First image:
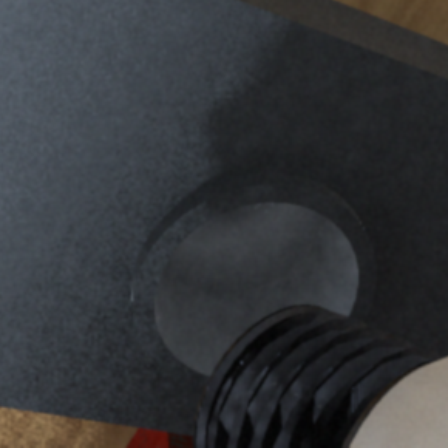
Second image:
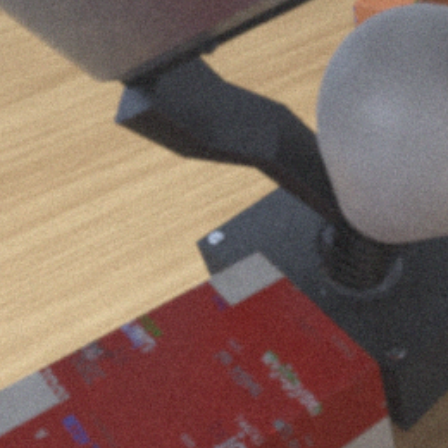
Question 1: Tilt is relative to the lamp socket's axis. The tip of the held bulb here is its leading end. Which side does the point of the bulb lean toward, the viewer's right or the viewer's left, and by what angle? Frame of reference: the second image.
The viewer's left, 27°
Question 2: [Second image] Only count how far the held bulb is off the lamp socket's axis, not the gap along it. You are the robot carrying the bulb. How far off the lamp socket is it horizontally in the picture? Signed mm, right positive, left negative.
-3.9 mm
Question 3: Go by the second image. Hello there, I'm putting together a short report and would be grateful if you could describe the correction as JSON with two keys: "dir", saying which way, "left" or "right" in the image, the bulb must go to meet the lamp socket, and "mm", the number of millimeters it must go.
{"dir": "right", "mm": 3.9}
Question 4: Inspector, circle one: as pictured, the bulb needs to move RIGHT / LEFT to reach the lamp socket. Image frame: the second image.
Right
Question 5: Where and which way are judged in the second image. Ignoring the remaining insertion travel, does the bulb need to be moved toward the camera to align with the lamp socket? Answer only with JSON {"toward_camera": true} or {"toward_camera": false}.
{"toward_camera": false}
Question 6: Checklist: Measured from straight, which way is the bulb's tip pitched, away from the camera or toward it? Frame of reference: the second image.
The tip is pitched 11° away from the camera.
